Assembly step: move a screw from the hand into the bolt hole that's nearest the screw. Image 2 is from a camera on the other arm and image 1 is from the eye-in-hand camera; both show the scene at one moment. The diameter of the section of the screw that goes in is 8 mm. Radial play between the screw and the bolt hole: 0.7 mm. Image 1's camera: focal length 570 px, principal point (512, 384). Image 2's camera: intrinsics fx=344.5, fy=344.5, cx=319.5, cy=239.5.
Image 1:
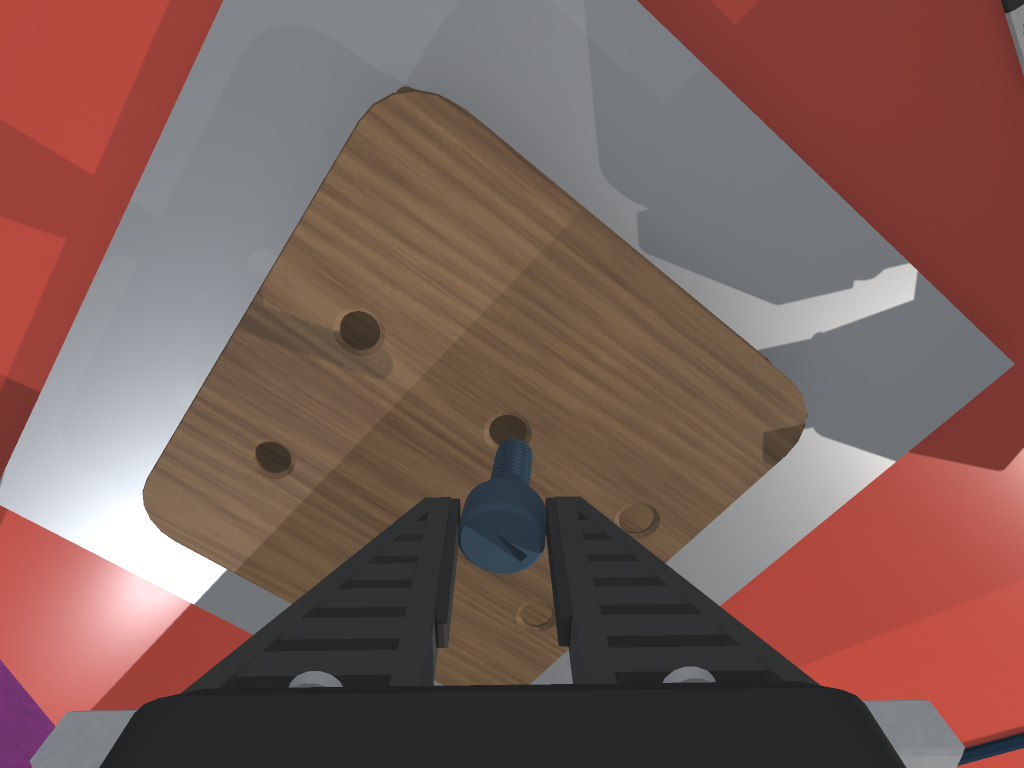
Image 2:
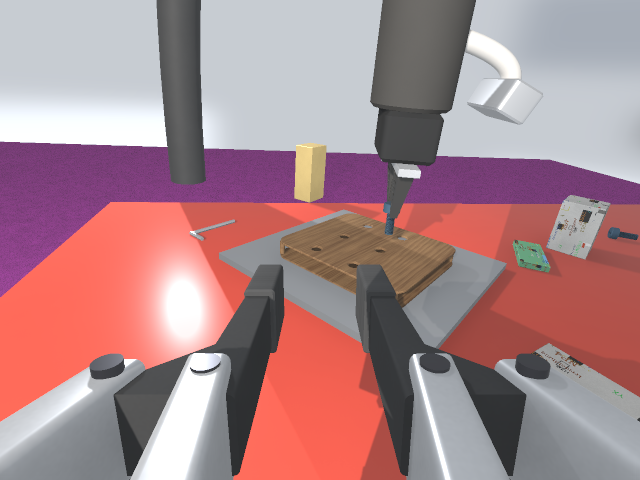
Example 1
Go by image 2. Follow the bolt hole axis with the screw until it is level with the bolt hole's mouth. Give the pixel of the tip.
(385, 251)
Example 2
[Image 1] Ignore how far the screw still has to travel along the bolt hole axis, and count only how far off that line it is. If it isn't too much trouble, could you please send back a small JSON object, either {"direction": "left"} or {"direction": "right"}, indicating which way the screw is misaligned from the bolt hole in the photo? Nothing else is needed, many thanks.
{"direction": "right"}
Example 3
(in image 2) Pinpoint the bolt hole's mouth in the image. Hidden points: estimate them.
(380, 250)
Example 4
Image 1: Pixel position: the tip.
(514, 453)
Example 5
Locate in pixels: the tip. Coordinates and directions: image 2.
(388, 233)
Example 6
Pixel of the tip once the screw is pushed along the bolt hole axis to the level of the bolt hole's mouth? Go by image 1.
(515, 415)
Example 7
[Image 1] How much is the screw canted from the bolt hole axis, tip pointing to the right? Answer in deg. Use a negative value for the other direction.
4
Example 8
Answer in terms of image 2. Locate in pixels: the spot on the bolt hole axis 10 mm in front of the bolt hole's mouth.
(381, 240)
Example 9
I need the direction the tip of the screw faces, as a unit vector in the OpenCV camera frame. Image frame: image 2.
[-0.05, 0.94, 0.35]
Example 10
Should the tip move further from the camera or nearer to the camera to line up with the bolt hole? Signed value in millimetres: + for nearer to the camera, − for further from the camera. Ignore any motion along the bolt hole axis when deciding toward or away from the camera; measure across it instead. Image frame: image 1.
-5
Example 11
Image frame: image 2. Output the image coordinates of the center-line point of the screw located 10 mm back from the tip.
(389, 223)
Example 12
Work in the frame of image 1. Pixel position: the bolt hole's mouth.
(507, 433)
